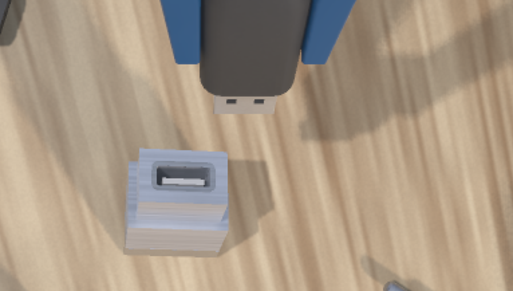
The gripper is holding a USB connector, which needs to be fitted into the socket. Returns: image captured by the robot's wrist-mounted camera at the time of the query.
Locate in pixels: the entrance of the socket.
[183, 176]
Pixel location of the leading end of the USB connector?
[243, 104]
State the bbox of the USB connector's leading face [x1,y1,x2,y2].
[213, 93, 274, 114]
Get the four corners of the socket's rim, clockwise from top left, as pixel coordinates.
[156, 165], [210, 167], [210, 187], [156, 185]
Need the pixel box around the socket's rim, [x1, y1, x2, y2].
[156, 165, 210, 187]
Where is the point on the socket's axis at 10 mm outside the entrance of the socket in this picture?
[188, 159]
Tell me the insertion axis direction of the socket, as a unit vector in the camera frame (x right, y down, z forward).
[-0.11, 0.21, 0.97]
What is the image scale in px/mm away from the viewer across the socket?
4.1
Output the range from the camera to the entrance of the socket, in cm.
21.7 cm
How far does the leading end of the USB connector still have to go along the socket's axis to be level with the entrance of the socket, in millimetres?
31 mm
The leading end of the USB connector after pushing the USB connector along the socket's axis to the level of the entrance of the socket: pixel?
[222, 163]
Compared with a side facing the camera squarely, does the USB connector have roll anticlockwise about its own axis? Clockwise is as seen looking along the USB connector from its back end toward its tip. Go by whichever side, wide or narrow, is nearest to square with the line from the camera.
Yes
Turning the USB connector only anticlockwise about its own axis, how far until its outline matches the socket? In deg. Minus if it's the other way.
0.1
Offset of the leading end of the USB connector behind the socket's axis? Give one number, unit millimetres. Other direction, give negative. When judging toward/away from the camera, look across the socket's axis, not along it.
6
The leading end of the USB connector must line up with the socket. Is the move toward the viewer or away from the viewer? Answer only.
Toward
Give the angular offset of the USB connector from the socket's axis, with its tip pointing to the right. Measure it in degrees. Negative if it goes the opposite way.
6.1
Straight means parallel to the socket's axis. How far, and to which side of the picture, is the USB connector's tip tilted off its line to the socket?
6.1° to the right
